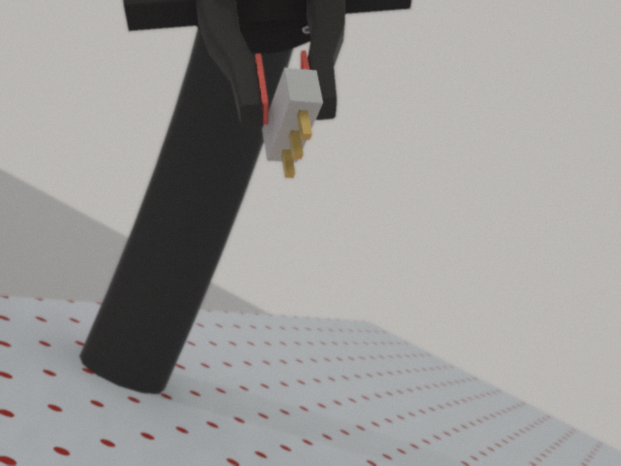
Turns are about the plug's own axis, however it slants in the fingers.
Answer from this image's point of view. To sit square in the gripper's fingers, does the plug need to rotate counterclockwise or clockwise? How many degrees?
Counterclockwise, 15°
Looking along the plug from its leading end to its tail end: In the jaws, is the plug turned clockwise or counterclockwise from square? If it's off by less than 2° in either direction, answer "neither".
Clockwise
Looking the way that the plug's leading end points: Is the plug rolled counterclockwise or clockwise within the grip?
Counterclockwise
